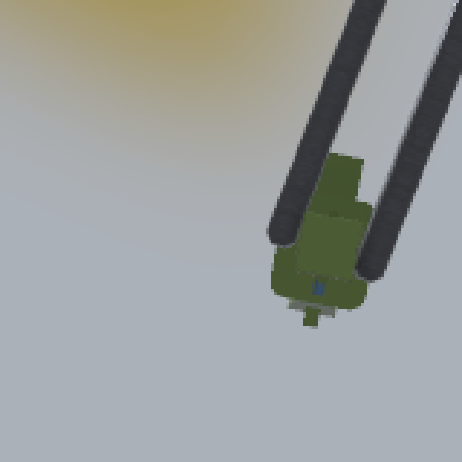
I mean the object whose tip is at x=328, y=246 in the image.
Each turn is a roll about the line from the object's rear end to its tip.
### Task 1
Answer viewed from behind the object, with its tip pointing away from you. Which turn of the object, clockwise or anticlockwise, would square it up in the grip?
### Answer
Anticlockwise
